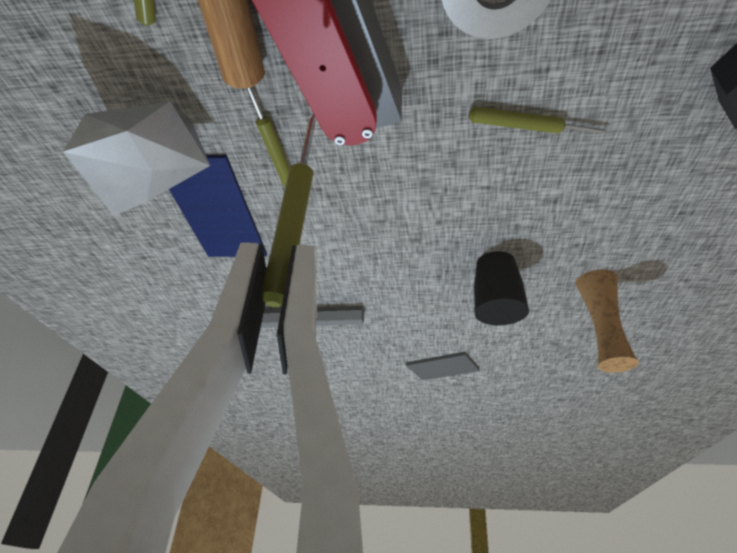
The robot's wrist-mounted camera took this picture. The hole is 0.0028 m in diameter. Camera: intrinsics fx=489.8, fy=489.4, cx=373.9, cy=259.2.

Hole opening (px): [322, 68]
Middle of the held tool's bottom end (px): [313, 113]
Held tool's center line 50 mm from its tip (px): [287, 237]
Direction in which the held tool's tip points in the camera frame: [0.10, -0.87, 0.48]
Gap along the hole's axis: 27.0 mm
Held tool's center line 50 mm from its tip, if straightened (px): [292, 225]
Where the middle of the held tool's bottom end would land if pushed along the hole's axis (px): [322, 68]
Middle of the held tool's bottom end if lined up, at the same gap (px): [314, 113]
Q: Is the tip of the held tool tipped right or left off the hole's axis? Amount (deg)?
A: Right, 0.9 degrees
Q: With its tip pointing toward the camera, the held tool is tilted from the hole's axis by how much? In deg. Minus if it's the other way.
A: 7.7
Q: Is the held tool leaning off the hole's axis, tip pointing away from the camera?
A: No
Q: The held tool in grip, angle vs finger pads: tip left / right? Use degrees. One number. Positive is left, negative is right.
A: -4.5
